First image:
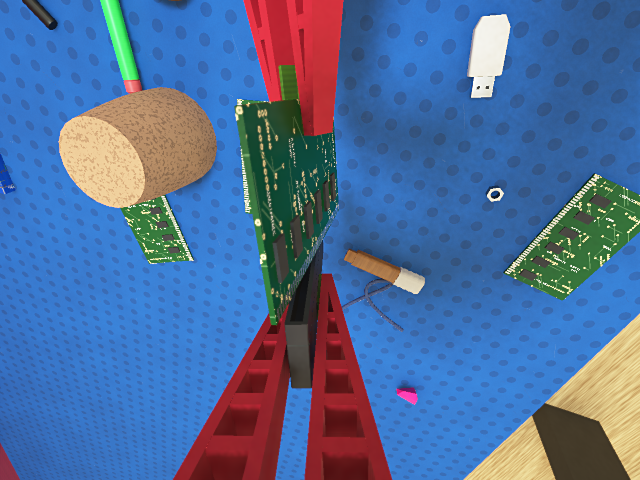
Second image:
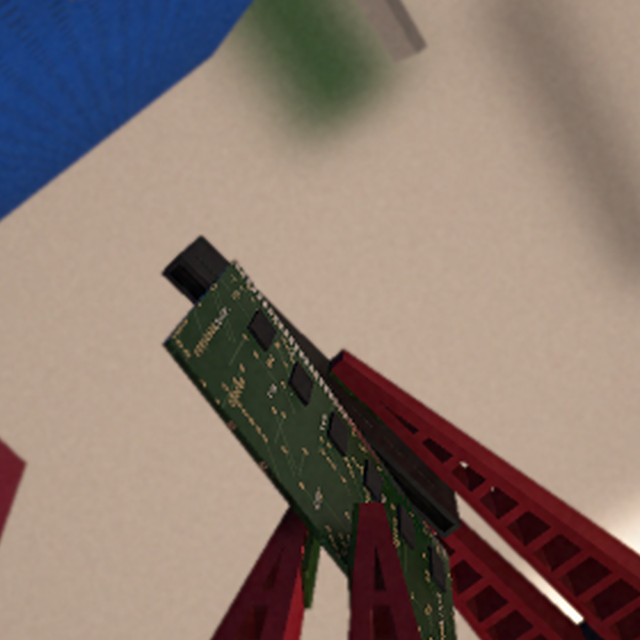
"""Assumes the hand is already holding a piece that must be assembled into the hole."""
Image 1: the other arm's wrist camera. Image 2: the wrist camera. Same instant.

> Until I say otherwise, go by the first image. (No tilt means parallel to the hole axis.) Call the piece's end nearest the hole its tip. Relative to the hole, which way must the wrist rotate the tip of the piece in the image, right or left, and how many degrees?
Left, 2 degrees

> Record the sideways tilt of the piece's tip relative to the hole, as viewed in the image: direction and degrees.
Right, 2°

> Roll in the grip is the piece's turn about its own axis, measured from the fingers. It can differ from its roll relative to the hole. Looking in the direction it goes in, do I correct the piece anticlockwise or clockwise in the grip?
clockwise

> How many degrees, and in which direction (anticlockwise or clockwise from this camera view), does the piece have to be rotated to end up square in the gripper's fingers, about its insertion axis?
31°, clockwise

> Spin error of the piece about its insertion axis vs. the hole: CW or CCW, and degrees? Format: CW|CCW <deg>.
CW 11

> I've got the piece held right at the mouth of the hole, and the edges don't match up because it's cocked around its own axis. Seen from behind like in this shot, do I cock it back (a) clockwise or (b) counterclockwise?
b

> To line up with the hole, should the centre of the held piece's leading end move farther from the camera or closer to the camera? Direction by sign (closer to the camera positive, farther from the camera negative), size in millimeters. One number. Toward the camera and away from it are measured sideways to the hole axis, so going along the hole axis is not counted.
-6
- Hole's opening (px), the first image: (309, 248)
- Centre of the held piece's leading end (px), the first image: (315, 249)
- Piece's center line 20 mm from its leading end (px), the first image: (311, 199)
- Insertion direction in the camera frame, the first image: [0.04, 0.91, 0.41]
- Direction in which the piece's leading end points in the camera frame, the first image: [0.08, 0.91, 0.40]
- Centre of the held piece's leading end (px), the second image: (348, 420)
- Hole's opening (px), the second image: (321, 408)
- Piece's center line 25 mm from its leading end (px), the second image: (341, 471)
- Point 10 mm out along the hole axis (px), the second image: (318, 425)
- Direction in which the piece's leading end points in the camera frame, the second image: [0.04, -0.42, 0.91]
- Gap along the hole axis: 2 mm
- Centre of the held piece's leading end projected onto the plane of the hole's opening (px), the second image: (348, 416)
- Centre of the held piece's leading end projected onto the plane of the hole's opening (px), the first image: (316, 254)

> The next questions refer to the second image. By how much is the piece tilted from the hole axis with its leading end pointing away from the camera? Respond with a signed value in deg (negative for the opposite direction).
-1
